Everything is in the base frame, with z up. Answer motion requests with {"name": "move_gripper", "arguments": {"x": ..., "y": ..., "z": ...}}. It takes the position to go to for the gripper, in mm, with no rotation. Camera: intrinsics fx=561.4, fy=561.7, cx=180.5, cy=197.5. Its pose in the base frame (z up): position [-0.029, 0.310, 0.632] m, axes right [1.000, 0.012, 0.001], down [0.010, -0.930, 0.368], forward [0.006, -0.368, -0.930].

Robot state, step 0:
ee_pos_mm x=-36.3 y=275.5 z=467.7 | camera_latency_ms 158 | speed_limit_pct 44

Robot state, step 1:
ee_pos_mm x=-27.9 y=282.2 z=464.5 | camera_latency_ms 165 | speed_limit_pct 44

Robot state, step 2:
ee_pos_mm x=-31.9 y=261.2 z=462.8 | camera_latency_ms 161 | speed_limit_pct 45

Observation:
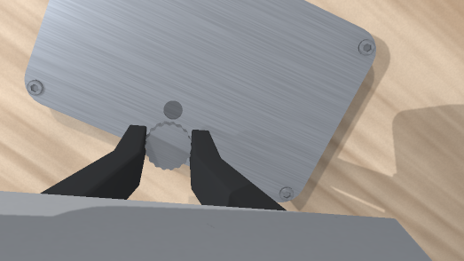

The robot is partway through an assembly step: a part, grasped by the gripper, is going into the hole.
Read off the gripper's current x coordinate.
-31.9 mm
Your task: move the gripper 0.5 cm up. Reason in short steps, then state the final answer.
Now at x=-31.9 y=261.2 z=462.8
Move by x=0.0 y=0.0 z=5.0
x: -31.9 + 0.0 = -31.9
y: 261.2 + 0.0 = 261.2
z: 462.8 + 5.0 = 467.8
So: {"name": "move_gripper", "arguments": {"x": -31.9, "y": 261.2, "z": 467.8}}
